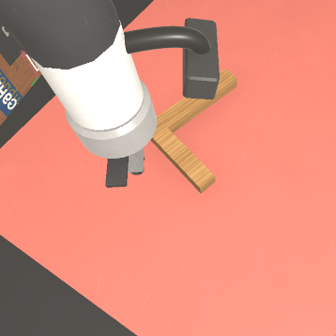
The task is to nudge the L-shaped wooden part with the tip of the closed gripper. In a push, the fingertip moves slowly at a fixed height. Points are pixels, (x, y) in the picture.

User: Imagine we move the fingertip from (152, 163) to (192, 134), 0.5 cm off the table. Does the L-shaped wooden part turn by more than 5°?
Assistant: Yes
